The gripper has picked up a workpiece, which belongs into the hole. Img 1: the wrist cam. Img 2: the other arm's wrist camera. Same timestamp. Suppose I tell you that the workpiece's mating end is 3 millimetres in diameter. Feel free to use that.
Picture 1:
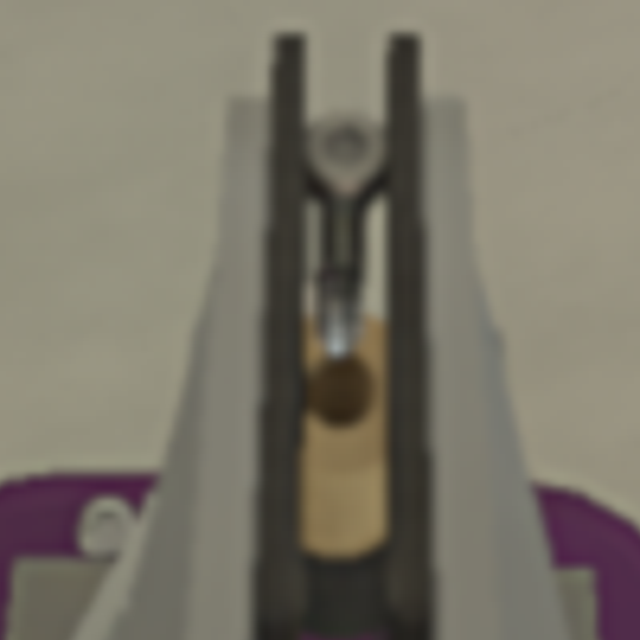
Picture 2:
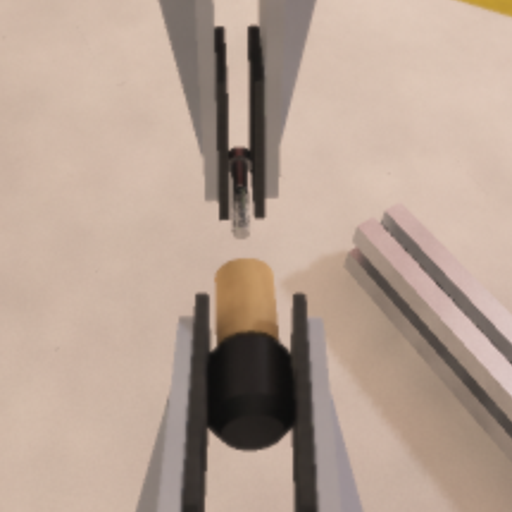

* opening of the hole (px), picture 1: (340, 389)
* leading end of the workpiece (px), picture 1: (339, 328)
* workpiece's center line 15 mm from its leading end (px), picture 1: (344, 185)
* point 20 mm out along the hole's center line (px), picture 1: (339, 234)
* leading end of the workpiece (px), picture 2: (241, 233)
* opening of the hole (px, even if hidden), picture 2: (244, 277)
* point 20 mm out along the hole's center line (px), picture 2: (238, 179)
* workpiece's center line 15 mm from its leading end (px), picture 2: (239, 169)
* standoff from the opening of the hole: 8.3 mm
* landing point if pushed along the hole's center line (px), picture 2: (243, 277)
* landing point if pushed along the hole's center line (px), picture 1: (339, 389)
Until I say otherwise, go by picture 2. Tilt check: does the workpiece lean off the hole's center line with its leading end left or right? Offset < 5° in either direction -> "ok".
ok
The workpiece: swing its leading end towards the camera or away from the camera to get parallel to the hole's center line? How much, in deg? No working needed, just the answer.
away, 4°
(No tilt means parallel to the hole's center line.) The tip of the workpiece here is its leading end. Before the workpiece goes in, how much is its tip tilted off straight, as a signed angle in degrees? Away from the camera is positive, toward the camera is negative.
-4°
